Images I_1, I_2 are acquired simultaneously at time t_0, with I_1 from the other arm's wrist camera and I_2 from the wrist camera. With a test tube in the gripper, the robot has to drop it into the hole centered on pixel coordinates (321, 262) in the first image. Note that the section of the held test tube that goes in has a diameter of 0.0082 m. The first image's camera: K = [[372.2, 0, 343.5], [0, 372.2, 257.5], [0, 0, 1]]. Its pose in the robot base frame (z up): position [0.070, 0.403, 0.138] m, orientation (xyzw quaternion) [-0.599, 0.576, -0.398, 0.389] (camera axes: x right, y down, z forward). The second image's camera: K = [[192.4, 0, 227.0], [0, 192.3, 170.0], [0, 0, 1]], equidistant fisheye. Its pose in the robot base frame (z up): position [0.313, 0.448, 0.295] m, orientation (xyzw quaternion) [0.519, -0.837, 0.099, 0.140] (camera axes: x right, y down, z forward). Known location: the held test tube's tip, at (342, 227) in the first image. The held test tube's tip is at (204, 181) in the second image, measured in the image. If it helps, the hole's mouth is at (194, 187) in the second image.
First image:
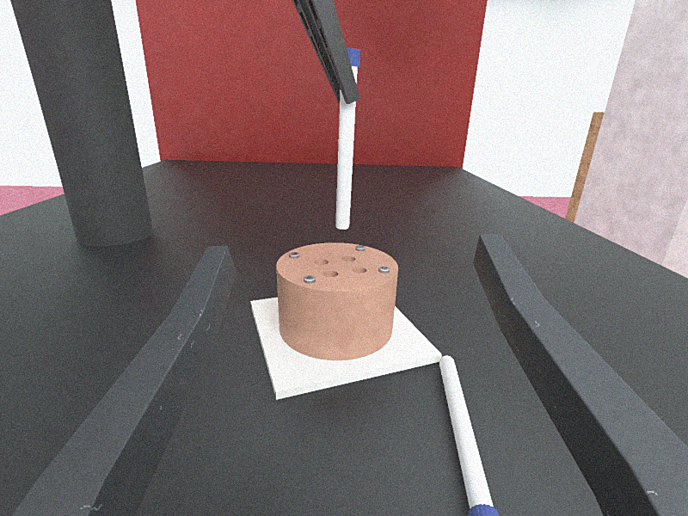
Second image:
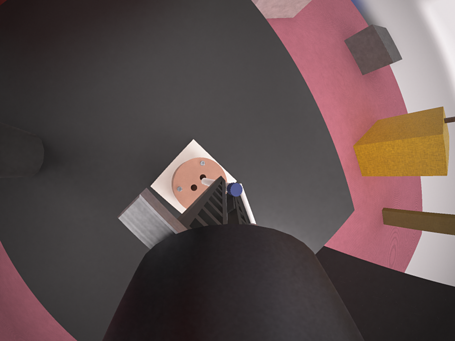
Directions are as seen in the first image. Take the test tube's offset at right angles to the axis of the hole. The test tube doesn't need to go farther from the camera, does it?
No, it doesn't.
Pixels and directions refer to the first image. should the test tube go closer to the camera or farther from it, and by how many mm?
closer to the camera, 3.5 mm
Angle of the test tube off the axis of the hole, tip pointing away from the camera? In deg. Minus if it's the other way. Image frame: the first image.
3
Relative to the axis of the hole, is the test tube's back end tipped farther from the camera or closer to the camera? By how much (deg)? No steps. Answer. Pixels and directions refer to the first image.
Closer, 3°
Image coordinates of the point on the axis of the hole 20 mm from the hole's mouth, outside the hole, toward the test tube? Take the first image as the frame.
(321, 230)
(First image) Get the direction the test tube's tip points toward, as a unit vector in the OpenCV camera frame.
[-0.04, 0.90, 0.43]
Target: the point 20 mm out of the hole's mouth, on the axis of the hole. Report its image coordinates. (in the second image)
(196, 188)
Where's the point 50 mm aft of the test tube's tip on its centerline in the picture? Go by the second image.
(217, 184)
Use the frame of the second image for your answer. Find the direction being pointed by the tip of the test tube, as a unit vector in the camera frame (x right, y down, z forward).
[-0.37, -0.02, 0.93]
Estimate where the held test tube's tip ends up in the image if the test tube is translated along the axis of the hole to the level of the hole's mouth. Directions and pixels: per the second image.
(200, 180)
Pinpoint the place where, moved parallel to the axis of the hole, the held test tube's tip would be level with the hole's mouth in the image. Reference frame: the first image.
(341, 260)
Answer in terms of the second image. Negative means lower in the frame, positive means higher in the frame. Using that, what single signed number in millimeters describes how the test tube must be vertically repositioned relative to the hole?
-9.1 mm
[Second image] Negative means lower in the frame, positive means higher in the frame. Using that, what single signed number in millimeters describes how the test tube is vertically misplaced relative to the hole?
+9.1 mm
